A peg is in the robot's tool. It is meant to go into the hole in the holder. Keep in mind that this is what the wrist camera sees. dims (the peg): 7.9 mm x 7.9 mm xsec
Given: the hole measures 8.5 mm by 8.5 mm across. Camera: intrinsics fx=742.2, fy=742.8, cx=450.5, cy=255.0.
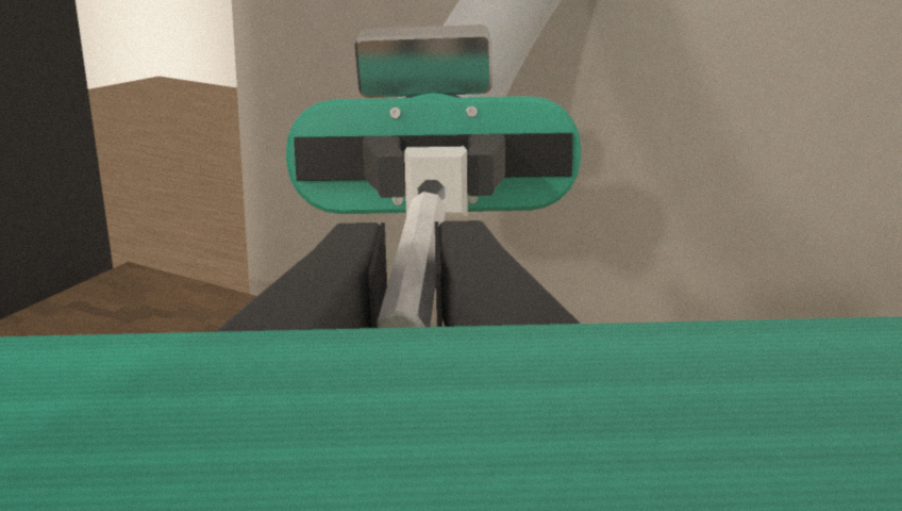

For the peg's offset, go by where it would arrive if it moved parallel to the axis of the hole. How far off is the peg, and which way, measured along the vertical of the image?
4.1 mm toward the top
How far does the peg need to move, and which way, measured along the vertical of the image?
4.1 mm toward the bottom
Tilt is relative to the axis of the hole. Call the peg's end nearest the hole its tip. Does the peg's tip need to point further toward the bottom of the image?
Yes
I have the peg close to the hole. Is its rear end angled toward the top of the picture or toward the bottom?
Bottom
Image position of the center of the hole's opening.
[431, 193]
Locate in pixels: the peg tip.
[427, 209]
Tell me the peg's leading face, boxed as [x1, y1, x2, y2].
[411, 193, 443, 224]
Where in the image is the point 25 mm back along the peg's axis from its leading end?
[419, 248]
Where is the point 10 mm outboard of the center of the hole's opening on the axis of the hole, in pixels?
[431, 197]
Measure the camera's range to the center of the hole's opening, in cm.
23.4 cm
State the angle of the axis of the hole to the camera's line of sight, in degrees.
7
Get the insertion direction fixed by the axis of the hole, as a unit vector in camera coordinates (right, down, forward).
[-0.03, -0.20, 0.98]
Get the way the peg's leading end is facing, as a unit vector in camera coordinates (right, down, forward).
[0.03, -0.37, 0.93]
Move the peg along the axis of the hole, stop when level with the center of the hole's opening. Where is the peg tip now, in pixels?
[428, 180]
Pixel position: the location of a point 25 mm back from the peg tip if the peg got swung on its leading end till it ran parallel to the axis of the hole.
[427, 227]
